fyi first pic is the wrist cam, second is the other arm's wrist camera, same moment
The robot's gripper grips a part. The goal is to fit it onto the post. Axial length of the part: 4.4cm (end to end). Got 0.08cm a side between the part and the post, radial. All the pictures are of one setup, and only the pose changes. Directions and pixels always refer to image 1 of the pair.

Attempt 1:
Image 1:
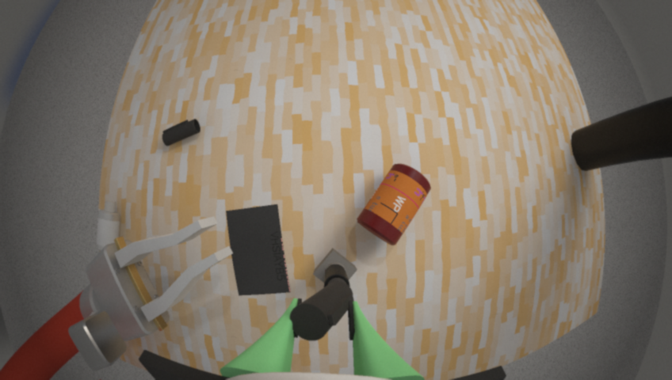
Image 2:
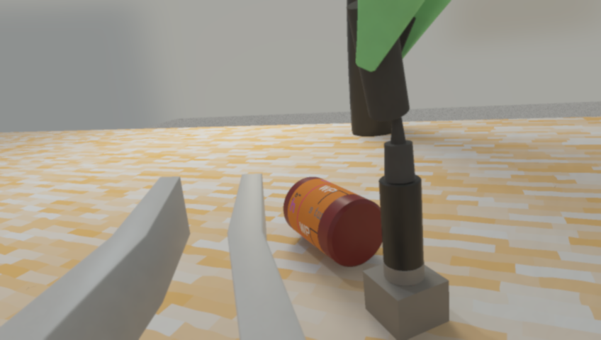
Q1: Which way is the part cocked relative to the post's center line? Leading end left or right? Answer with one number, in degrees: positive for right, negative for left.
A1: +18
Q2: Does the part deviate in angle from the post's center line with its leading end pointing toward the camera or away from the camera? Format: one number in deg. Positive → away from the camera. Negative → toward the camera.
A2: +4
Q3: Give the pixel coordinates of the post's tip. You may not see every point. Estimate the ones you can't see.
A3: (338, 298)

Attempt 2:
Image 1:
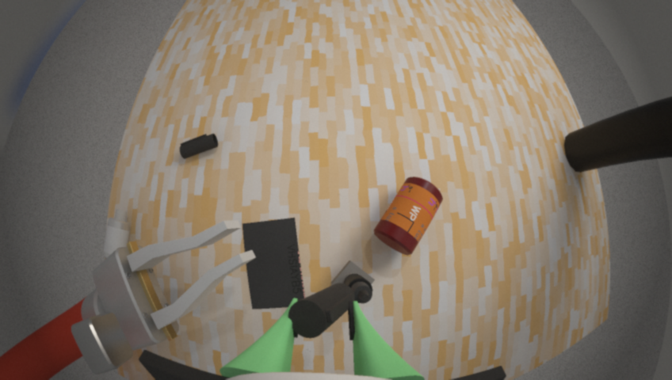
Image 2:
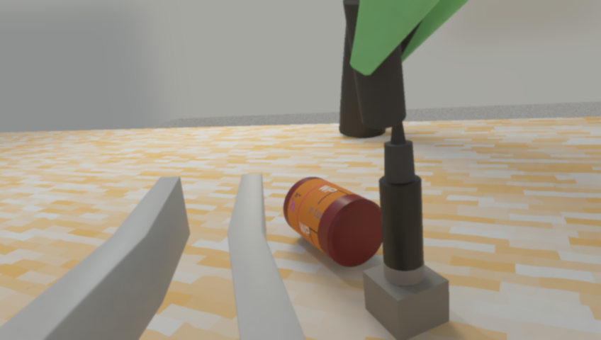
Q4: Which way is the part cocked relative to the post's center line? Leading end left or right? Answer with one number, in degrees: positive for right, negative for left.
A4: +20
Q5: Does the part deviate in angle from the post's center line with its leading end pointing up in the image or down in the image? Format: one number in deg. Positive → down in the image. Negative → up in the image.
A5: -2
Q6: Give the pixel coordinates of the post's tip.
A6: (365, 297)

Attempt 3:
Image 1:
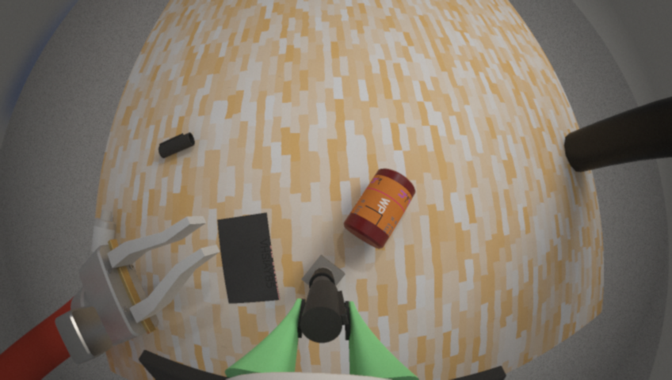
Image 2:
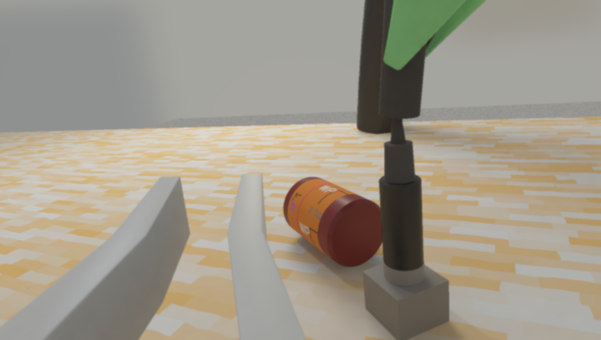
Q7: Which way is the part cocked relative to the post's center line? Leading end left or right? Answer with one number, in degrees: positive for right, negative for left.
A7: 0
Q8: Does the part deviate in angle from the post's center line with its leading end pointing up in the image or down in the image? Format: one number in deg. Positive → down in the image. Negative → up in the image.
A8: -6
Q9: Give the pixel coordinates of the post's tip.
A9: (320, 292)

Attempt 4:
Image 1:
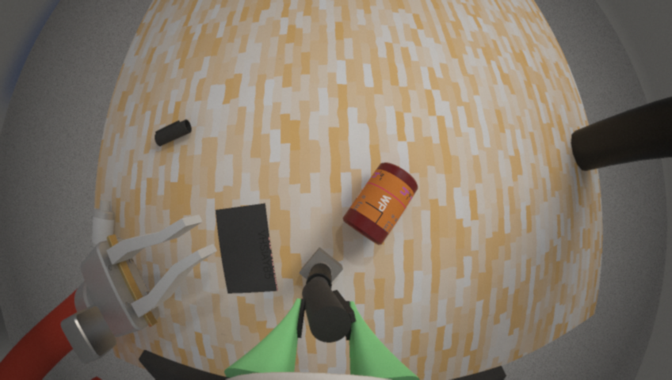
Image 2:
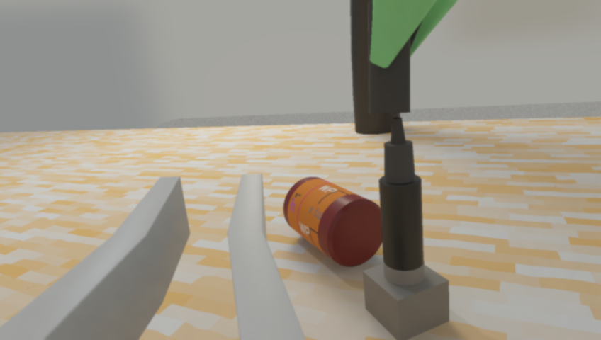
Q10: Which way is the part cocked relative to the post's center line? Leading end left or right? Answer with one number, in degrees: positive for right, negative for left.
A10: -10
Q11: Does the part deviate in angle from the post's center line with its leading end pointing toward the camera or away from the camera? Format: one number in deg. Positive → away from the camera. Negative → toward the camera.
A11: +2
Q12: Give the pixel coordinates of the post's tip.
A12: (316, 297)
